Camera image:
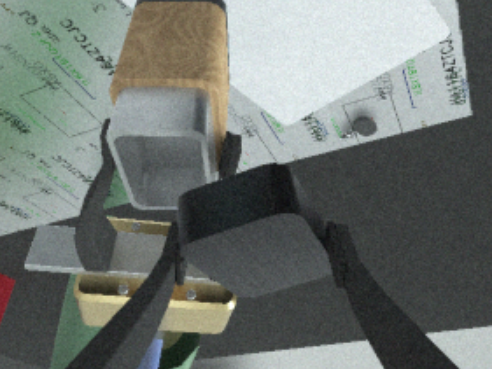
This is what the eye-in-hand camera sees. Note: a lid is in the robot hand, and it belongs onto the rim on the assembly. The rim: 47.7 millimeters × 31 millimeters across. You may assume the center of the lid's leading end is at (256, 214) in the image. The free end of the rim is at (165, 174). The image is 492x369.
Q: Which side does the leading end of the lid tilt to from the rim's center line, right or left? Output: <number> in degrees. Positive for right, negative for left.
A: -9

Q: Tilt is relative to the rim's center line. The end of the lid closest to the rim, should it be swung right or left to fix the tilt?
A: It should be swung right.

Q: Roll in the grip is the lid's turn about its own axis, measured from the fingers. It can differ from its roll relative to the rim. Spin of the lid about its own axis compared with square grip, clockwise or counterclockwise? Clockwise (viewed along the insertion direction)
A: counterclockwise

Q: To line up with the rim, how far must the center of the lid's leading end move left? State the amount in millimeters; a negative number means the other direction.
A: 31.4

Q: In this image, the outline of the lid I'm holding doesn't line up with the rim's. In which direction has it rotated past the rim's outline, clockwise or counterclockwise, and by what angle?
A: Counterclockwise, 22°.

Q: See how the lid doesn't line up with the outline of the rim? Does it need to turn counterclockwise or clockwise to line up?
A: clockwise
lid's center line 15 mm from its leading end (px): (264, 259)
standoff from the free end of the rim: 13.9 mm
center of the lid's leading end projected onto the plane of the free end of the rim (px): (256, 178)
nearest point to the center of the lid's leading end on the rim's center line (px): (159, 211)
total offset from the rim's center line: 31.4 mm
